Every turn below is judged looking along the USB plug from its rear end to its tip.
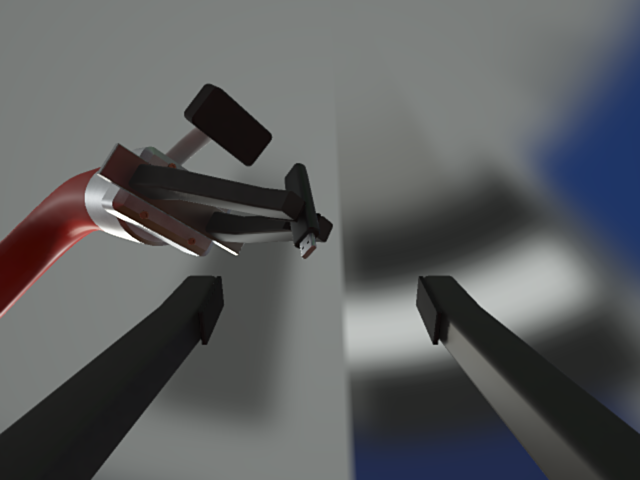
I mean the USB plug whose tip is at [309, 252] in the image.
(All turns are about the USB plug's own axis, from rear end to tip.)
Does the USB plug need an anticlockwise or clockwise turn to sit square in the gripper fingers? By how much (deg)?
16.3 degrees anticlockwise
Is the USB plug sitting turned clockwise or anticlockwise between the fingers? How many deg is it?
16.3 degrees clockwise
